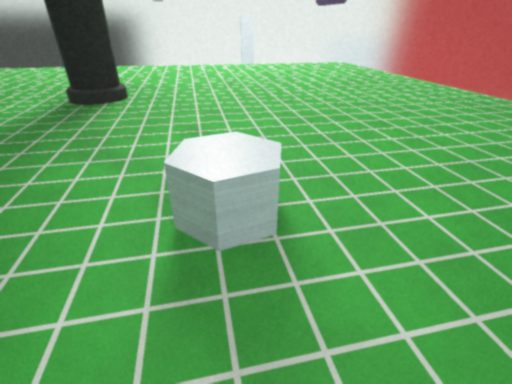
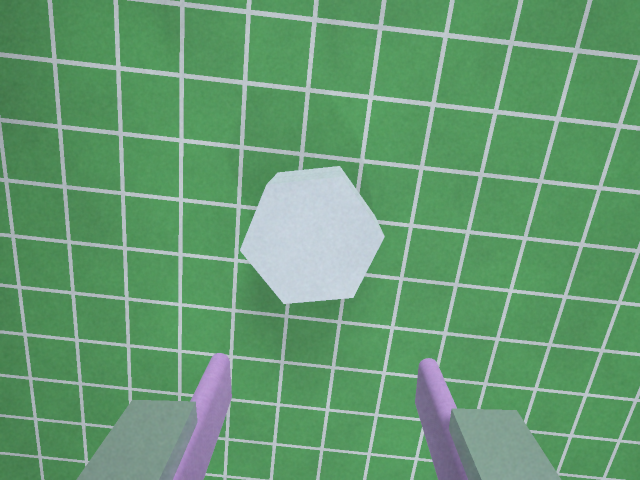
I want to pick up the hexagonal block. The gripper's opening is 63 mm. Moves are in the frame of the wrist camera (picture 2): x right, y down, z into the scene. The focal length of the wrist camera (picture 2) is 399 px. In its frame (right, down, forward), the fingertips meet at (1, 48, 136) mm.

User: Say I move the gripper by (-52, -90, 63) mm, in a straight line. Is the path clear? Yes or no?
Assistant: No
